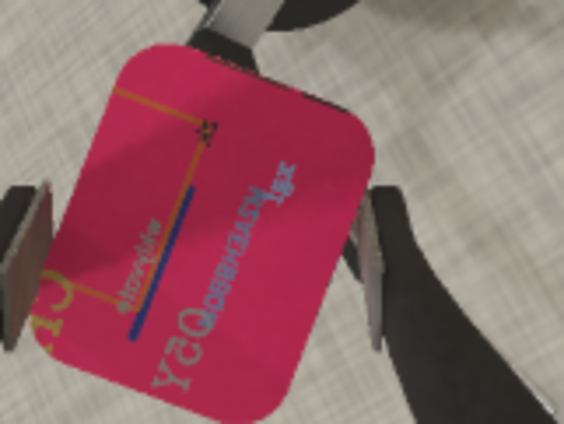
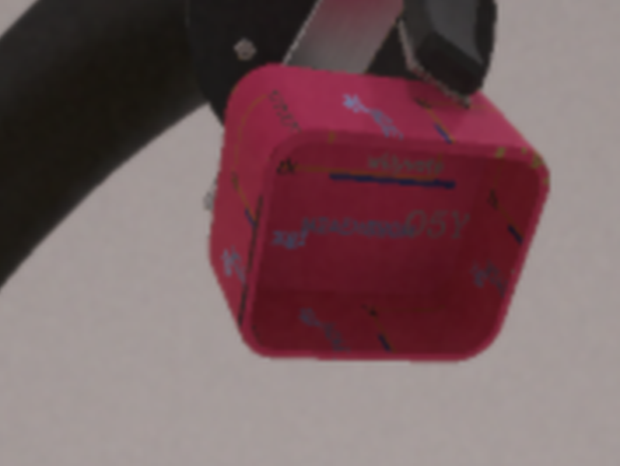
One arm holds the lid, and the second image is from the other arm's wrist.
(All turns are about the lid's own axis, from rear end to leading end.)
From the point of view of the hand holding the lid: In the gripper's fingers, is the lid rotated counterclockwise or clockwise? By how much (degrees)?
Clockwise, 21°

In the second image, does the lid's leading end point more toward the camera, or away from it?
Toward
